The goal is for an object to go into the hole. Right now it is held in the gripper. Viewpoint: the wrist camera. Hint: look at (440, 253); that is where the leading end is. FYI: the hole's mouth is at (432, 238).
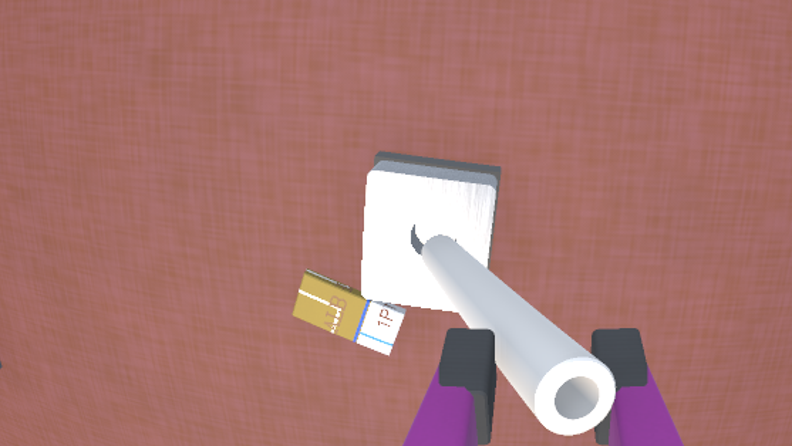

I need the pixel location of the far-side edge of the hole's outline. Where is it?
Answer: (426, 258)
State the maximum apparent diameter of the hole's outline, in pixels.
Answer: 47
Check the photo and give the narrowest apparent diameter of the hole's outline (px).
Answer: 43
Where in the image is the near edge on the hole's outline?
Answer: (439, 217)
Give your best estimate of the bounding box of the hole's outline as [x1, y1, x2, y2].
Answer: [409, 216, 456, 259]
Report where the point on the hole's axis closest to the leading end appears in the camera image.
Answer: (431, 242)
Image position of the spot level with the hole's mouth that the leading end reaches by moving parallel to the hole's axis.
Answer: (441, 249)
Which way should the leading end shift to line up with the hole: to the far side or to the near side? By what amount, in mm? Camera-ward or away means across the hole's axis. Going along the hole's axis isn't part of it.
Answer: 3.2 mm to the near side
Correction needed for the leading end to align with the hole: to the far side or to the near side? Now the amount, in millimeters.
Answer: 3.2 mm to the near side
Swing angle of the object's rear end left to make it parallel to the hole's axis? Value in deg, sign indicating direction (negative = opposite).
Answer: 12
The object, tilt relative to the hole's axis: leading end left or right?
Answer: left
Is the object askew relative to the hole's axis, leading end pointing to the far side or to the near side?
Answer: far side
